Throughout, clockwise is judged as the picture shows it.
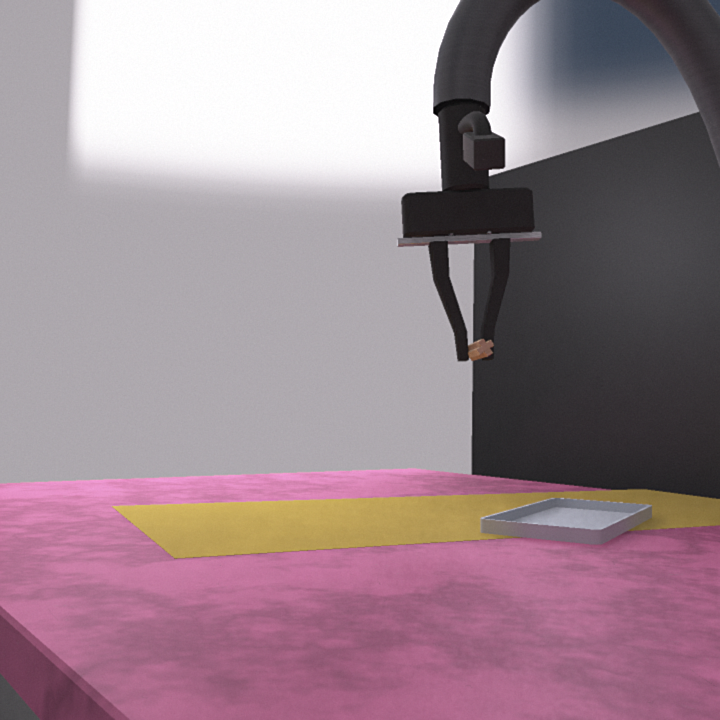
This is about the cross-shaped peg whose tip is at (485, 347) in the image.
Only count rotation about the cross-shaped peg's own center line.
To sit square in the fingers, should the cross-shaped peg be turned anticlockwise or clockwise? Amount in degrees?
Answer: 31 deg clockwise
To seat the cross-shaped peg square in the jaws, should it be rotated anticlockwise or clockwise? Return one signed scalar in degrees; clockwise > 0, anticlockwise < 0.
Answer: 31
